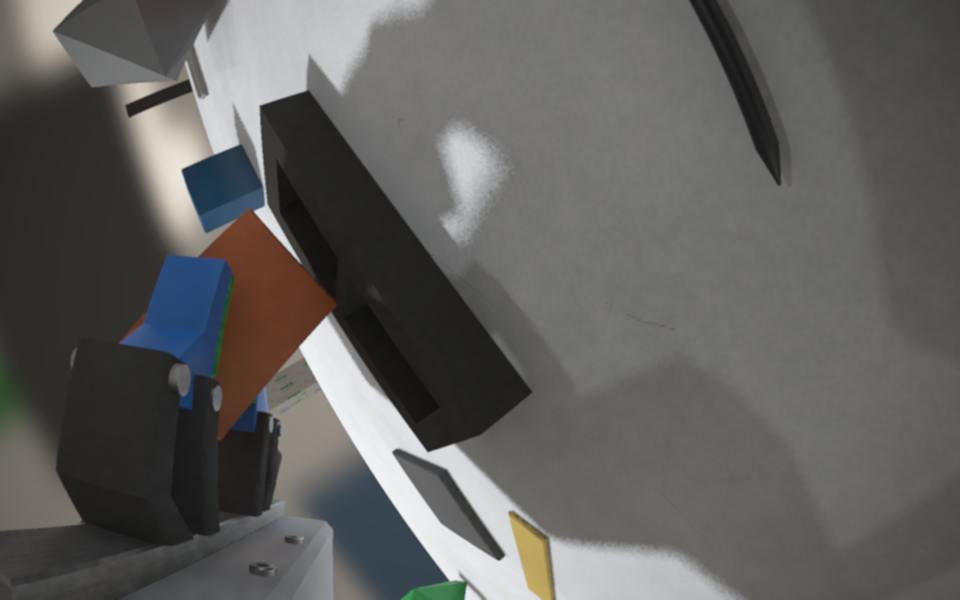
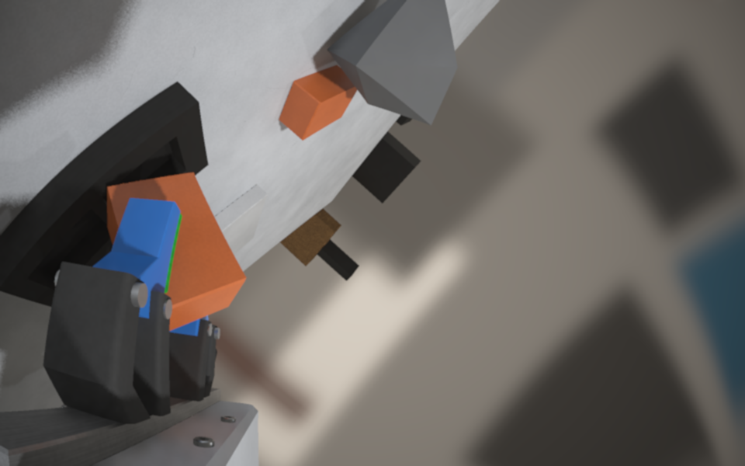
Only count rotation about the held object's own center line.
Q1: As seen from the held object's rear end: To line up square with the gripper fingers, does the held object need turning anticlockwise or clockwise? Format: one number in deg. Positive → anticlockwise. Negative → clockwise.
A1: 28
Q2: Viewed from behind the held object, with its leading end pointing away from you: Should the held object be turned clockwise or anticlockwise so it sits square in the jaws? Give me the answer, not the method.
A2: Anticlockwise
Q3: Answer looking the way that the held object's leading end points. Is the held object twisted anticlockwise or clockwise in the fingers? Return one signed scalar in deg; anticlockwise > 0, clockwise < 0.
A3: -28
